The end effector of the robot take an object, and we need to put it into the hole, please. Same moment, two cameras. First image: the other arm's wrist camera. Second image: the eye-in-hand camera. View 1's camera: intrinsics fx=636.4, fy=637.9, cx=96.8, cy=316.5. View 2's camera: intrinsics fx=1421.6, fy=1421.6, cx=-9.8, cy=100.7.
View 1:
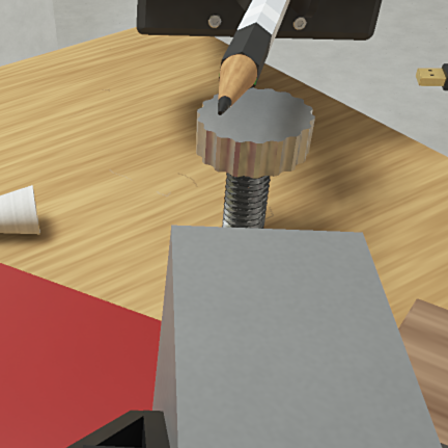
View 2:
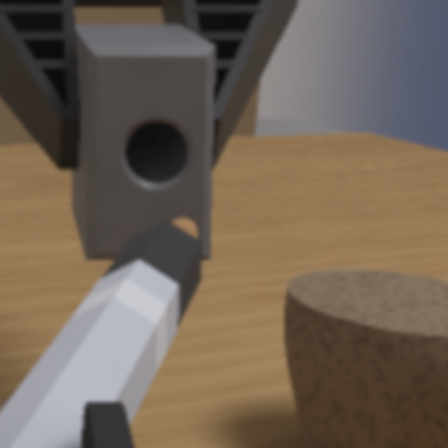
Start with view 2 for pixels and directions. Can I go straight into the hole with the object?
Not yet. Tilt the object's back end 16° to the right, pivoting on its leading end. Move the object 2.7 mm to the right and 1.2 mm toward the bottom of the picture. Then slide it straight in.
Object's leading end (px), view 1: [220, 113]
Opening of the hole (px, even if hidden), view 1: [231, 328]
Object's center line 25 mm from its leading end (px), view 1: [240, 68]
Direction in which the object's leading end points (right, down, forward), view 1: [-0.33, 0.66, -0.68]
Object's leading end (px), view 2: [190, 219]
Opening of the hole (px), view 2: [157, 153]
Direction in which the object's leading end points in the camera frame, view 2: [0.27, -0.15, 0.95]
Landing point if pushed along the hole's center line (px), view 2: [143, 146]
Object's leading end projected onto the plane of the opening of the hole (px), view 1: [250, 323]
